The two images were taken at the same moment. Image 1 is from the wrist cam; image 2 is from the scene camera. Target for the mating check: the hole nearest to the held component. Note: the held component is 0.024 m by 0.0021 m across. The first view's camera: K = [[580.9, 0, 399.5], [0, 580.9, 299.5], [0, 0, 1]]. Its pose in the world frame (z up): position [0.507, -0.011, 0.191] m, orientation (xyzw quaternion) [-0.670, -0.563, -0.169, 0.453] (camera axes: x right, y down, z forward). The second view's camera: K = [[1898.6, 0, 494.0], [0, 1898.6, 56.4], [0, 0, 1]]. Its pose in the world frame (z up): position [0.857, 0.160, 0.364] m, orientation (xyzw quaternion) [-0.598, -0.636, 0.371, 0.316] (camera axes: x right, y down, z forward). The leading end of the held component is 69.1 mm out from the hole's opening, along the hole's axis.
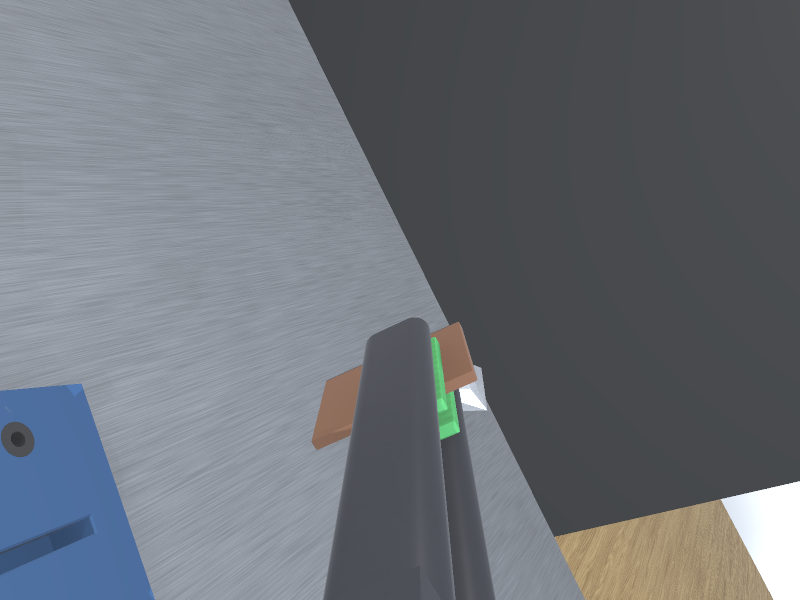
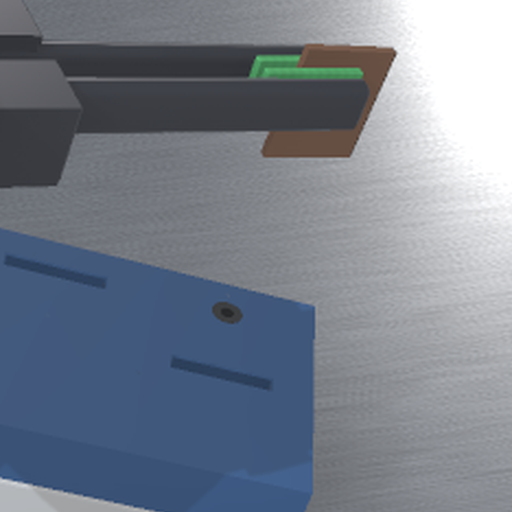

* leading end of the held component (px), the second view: [305, 155]
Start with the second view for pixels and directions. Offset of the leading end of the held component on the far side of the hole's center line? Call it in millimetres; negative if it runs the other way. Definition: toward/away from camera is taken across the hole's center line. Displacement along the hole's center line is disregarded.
1.6
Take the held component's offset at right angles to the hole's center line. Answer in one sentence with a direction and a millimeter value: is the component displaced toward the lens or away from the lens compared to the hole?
It is displaced 1.6 mm away from the lens.
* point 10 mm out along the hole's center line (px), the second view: [234, 343]
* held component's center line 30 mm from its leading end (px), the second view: [349, 54]
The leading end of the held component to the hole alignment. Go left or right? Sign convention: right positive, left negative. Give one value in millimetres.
0.7
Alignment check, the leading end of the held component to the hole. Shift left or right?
right
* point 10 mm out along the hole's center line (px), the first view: [87, 526]
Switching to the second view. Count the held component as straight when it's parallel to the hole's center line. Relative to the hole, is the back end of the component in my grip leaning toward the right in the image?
Yes
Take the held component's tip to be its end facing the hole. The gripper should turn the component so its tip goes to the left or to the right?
So the tip goes to the right.
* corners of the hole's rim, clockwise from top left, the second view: [173, 355], [272, 379], [271, 389], [172, 366]
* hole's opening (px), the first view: [50, 542]
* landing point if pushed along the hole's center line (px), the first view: [47, 535]
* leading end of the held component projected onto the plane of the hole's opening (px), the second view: [221, 368]
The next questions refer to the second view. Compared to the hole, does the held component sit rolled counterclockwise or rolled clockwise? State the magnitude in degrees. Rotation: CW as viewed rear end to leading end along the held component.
counterclockwise, 26°
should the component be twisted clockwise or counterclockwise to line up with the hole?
clockwise
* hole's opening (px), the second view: [222, 372]
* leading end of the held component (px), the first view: [321, 412]
